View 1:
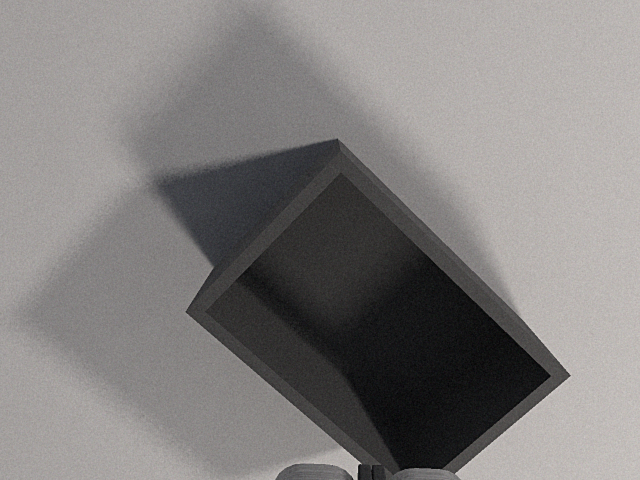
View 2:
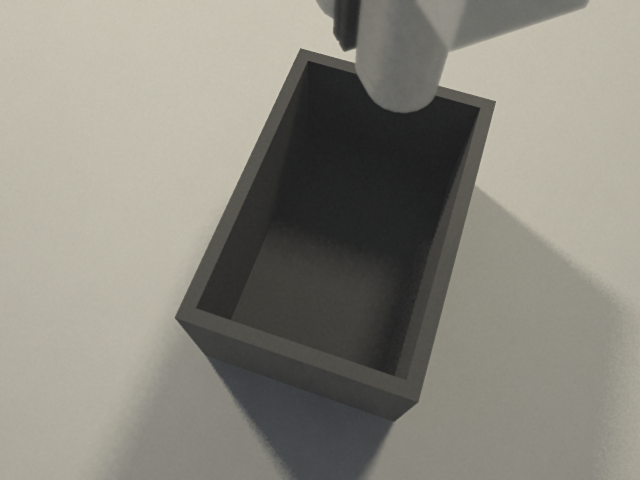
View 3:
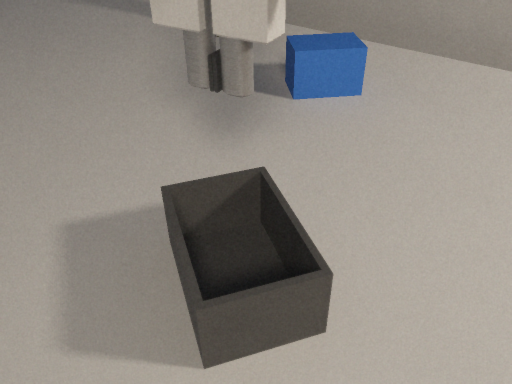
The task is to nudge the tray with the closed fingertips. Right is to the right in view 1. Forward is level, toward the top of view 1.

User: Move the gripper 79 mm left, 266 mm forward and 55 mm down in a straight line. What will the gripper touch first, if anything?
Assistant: Nothing
